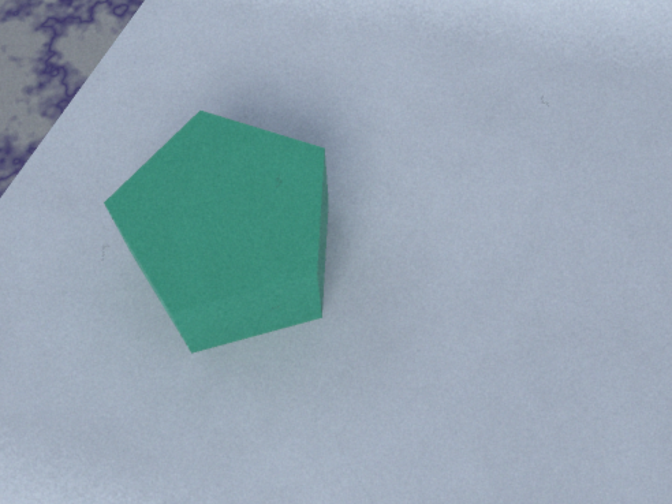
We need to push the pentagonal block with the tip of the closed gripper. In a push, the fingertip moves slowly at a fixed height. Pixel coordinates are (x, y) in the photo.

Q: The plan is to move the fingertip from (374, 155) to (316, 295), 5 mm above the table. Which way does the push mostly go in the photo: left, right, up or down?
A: down

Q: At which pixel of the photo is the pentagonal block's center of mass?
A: (231, 231)

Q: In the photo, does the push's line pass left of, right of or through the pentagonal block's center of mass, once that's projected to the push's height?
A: Right of it

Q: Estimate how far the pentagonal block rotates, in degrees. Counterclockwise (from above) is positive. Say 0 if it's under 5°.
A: -41
